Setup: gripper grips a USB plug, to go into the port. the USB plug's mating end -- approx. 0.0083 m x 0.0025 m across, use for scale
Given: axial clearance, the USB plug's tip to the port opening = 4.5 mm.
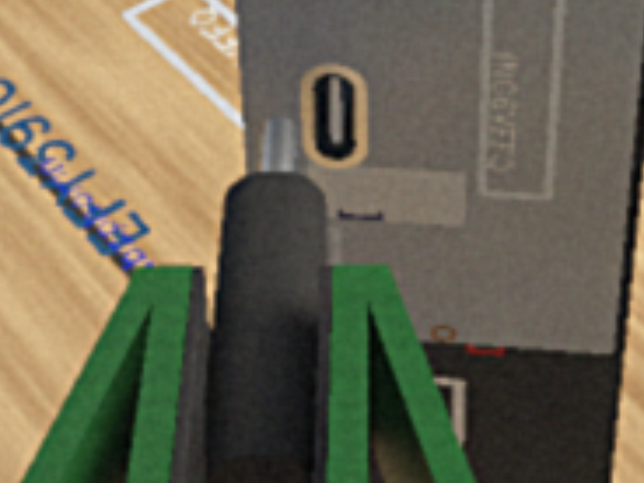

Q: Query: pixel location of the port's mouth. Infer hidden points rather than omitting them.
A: x=334, y=117
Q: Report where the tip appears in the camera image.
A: x=280, y=156
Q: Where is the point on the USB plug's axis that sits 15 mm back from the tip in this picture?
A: x=271, y=305
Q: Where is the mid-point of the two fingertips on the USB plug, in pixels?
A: x=266, y=331
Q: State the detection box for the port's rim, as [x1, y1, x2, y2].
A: [312, 73, 356, 159]
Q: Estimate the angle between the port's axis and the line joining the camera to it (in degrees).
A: 44
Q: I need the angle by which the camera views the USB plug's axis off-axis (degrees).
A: 42
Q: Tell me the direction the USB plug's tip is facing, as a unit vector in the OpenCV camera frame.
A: [0.00, -0.54, 0.84]
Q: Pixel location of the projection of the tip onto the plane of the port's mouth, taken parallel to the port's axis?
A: x=288, y=115
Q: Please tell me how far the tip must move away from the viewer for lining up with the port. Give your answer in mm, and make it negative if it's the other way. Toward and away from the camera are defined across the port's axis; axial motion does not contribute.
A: -1
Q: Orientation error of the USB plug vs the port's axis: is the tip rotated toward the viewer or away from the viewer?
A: Away
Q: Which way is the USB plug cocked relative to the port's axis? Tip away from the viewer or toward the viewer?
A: Away
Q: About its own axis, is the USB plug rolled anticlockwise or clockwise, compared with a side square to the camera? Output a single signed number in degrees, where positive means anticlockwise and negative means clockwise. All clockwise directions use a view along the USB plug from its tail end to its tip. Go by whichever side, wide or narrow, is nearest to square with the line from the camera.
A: 4
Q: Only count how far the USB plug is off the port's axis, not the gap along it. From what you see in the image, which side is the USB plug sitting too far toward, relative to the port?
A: The left
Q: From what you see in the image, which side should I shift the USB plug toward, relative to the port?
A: The right
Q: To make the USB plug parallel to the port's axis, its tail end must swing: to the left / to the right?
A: Left
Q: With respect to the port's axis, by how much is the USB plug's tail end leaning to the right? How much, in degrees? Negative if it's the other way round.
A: 5
